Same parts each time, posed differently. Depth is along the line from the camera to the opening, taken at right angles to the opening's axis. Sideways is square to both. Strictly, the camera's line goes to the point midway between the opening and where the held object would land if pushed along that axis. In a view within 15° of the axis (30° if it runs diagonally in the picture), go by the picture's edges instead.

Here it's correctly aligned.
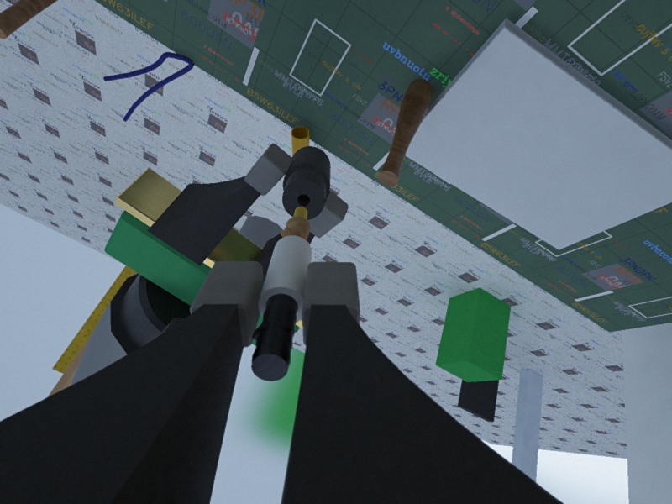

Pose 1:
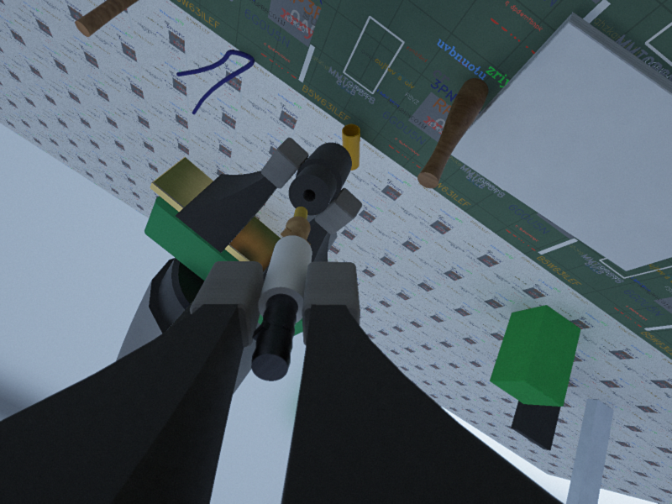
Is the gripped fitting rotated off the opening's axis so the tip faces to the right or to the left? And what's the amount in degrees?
Left, 10 degrees

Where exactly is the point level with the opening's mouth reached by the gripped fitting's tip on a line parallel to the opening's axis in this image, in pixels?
[309, 199]

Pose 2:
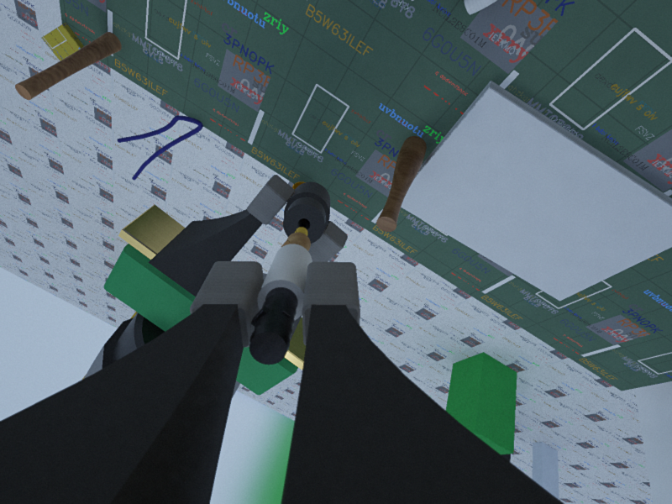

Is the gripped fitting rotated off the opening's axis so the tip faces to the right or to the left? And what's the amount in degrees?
0 degrees

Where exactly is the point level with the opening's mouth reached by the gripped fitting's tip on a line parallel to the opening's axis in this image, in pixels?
[304, 224]

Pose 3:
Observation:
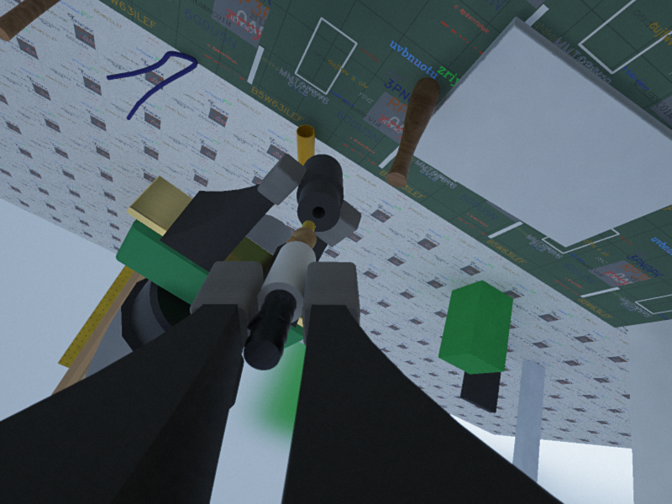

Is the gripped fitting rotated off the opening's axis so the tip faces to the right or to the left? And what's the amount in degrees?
Right, 4 degrees

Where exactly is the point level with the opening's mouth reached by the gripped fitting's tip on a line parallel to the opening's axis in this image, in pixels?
[310, 215]

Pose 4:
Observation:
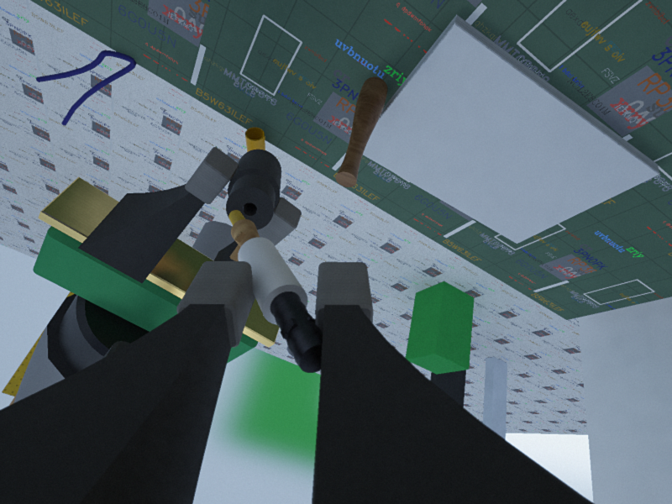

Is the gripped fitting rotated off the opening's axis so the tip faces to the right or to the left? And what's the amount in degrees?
Left, 17 degrees

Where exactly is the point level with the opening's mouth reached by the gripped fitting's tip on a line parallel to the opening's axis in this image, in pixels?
[236, 213]

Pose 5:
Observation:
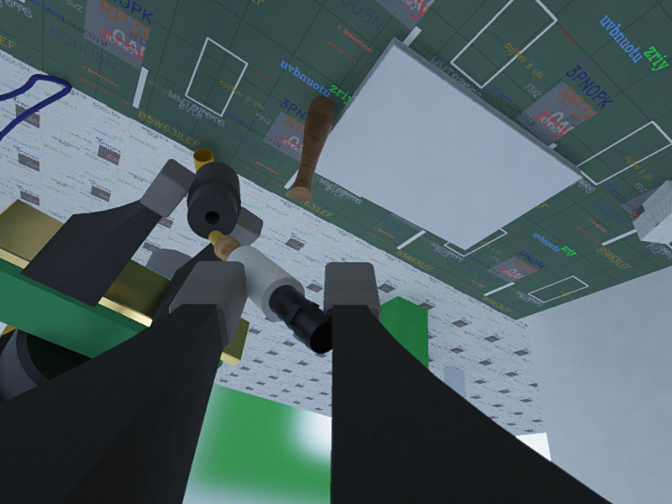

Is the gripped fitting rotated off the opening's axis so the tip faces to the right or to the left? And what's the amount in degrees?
Left, 17 degrees

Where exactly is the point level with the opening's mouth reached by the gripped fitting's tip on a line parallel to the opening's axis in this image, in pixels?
[215, 234]

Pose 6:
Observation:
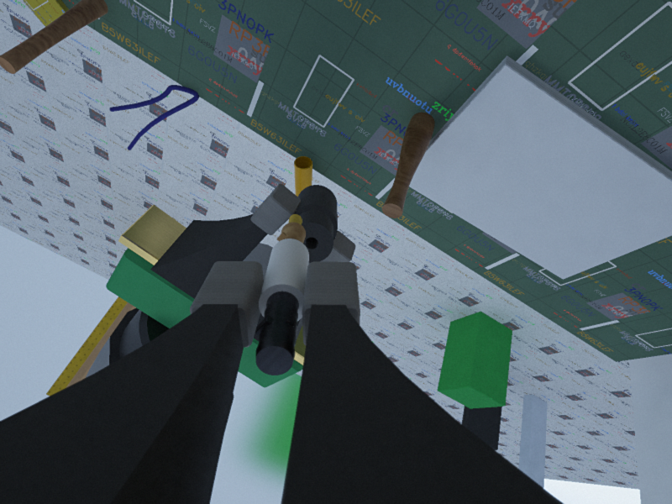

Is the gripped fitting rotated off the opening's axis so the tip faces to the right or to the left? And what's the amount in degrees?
Left, 2 degrees

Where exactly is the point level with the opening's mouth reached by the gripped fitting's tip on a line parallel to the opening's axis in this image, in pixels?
[296, 217]

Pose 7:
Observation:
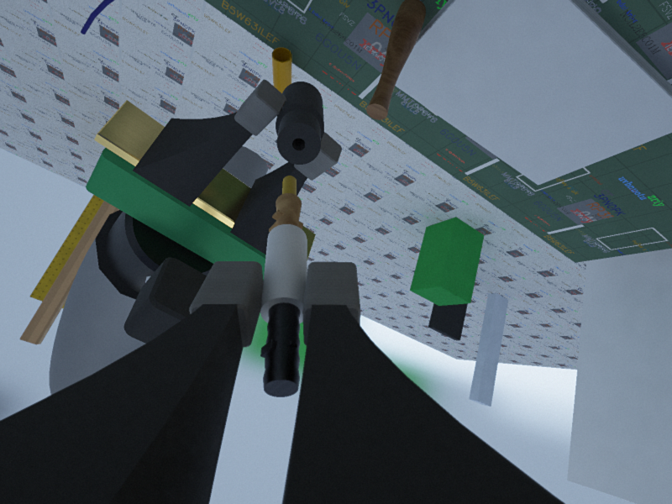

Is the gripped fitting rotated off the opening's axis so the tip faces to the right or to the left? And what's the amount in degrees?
Left, 2 degrees

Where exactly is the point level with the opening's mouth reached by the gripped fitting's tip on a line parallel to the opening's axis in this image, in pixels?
[292, 154]
